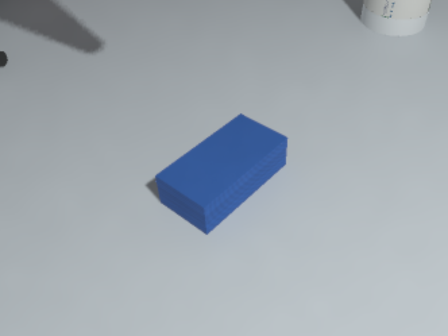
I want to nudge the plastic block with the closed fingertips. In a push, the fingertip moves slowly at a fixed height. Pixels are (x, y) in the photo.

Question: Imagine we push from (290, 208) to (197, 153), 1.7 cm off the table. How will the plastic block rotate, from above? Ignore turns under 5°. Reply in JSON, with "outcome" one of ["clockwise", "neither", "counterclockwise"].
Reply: {"outcome": "clockwise"}
